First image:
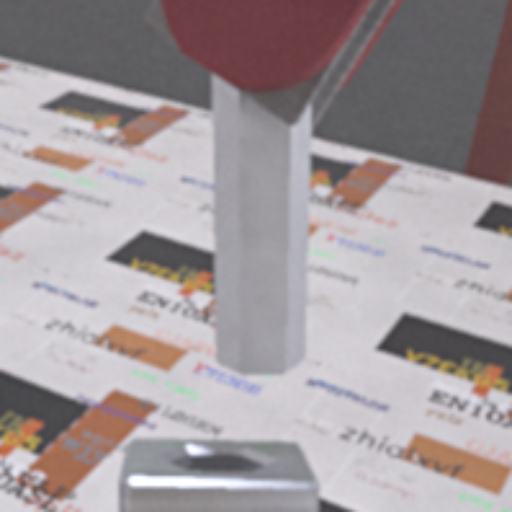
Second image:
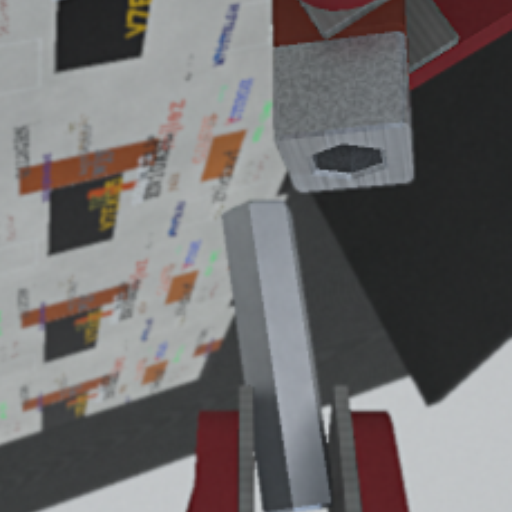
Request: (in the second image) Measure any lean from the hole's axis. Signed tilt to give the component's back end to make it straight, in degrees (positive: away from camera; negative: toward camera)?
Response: -2°
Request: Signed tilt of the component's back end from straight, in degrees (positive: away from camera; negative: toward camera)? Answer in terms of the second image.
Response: +2°
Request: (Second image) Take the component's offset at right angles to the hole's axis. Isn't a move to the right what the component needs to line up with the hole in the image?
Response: Yes
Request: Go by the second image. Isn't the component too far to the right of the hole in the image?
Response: No
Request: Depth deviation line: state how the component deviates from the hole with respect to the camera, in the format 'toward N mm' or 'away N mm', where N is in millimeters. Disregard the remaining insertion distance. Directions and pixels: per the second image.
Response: toward 2 mm
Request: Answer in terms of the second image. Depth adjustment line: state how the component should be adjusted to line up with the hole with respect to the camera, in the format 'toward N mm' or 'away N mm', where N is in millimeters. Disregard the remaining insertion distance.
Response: away 2 mm
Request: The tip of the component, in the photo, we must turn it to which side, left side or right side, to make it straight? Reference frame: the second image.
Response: right
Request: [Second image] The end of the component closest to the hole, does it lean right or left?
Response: It leans left.
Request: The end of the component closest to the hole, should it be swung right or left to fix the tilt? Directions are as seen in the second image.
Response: It should be swung right.
